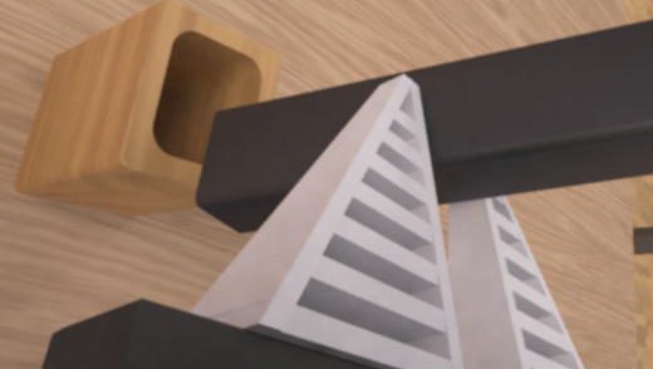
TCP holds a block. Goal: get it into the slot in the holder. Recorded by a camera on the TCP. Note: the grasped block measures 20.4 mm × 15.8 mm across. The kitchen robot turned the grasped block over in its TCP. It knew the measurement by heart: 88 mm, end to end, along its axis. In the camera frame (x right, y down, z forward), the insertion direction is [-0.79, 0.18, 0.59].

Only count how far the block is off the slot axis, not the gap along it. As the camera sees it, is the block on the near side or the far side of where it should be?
the near side
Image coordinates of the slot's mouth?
(212, 102)
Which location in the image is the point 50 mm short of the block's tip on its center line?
(477, 128)
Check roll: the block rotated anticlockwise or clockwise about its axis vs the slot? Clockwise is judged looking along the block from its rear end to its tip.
Clockwise
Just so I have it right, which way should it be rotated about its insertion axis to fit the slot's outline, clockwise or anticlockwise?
Anticlockwise
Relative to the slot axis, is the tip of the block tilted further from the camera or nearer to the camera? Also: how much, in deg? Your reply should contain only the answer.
Nearer, 19.5 degrees
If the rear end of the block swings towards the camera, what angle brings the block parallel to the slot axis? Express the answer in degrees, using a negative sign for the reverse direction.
19.5
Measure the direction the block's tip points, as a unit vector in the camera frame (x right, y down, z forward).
[-0.94, 0.18, 0.28]
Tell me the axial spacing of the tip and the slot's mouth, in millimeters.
10 mm
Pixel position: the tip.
(229, 172)
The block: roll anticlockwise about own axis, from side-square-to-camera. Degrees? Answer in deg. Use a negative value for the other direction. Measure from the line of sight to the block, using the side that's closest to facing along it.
-32.3
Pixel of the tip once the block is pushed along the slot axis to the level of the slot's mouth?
(199, 178)
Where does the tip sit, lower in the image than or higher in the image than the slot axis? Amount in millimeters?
Lower, 15 mm
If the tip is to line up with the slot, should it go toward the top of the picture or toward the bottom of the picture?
Up
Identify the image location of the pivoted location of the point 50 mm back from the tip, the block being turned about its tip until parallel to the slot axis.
(435, 133)
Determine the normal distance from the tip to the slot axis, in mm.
17 mm
